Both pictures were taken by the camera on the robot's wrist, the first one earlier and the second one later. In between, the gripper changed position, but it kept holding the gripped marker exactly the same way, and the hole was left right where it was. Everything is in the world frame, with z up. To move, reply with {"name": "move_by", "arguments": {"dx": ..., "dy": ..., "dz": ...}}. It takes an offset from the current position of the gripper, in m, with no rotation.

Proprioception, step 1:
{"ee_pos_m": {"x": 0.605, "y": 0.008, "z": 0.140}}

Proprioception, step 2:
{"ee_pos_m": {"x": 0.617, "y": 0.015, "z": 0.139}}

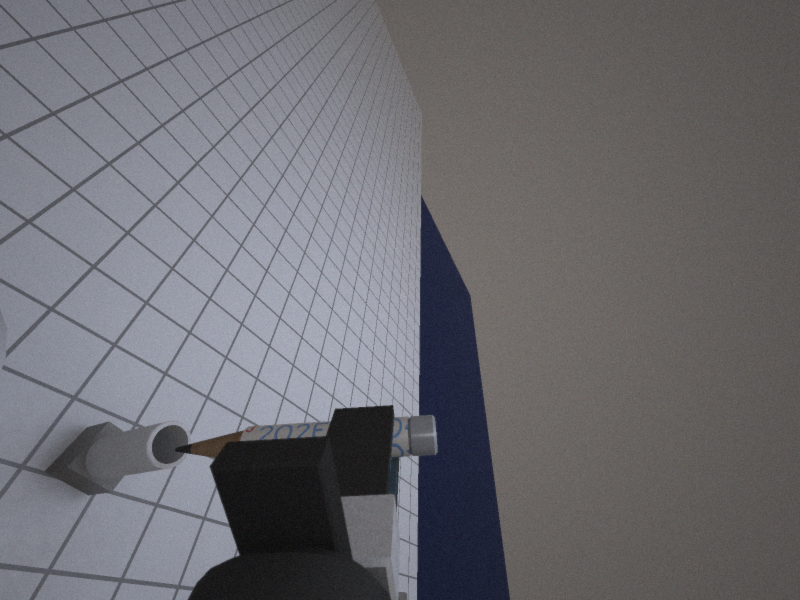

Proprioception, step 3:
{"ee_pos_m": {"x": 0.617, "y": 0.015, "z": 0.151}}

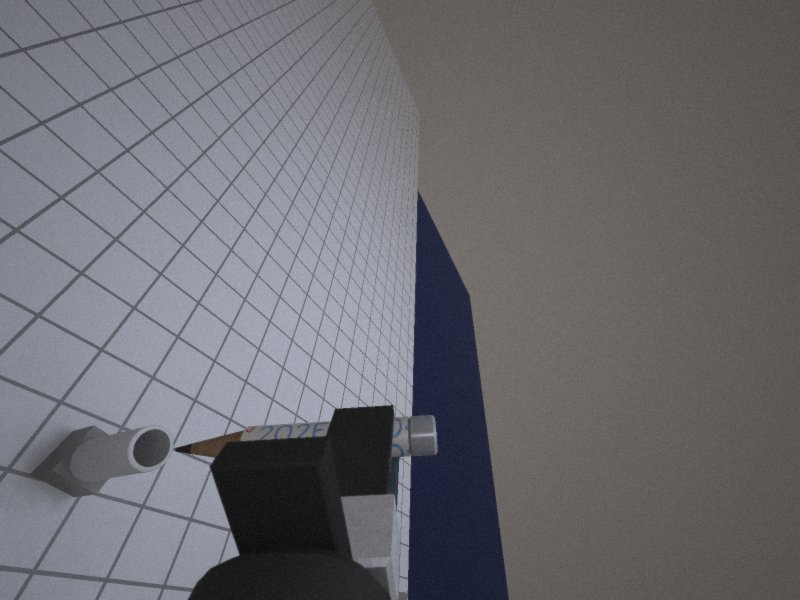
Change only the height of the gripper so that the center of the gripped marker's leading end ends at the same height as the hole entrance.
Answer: {"name": "move_by", "arguments": {"dx": 0.000, "dy": 0.000, "dz": -0.021}}
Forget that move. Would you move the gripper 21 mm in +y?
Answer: {"name": "move_by", "arguments": {"dx": 0.000, "dy": 0.021, "dz": 0.000}}
